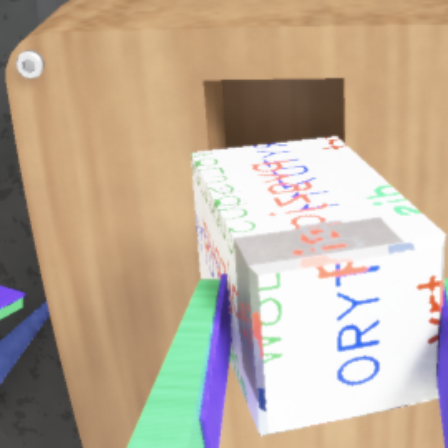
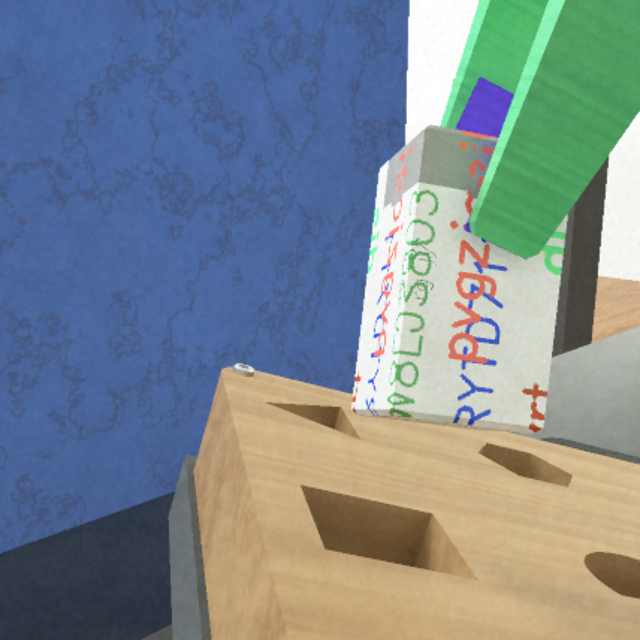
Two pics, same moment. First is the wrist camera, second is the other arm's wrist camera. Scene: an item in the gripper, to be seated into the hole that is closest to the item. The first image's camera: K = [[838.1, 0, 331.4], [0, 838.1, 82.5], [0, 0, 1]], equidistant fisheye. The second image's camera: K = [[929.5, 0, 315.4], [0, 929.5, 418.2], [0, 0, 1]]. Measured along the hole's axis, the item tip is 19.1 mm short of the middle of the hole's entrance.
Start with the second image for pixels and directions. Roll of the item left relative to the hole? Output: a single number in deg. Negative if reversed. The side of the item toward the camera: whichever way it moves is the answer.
+1
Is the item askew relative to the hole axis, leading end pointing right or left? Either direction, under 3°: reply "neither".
right
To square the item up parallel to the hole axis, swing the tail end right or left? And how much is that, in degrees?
right, 12°
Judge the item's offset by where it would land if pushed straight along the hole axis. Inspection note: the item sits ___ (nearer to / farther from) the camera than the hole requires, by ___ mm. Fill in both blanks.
Farther from, 0.7 mm
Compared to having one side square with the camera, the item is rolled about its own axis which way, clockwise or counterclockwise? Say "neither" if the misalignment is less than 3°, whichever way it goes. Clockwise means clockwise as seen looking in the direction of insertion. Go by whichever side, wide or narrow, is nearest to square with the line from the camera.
counterclockwise
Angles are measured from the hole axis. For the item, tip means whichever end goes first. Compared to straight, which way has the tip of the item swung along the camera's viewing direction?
Toward the camera
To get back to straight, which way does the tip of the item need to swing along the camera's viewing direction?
Away from the camera
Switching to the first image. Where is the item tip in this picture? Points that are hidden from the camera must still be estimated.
(266, 211)
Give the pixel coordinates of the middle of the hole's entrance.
(276, 143)
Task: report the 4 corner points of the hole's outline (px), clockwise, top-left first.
(203, 80), (344, 78), (345, 203), (213, 204)
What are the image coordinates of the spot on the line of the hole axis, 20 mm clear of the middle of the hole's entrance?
(268, 197)
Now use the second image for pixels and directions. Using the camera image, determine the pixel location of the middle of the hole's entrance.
(383, 529)
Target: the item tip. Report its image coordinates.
(440, 423)
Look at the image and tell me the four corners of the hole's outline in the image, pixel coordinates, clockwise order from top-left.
(300, 484), (432, 513), (478, 580), (324, 549)
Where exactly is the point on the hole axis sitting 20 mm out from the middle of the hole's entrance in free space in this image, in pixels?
(423, 412)
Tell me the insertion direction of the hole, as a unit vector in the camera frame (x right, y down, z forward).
[-0.28, 0.92, 0.26]
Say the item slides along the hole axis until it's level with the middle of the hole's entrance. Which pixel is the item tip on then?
(402, 534)
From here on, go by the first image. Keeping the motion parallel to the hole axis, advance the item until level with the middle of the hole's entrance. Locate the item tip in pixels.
(274, 159)
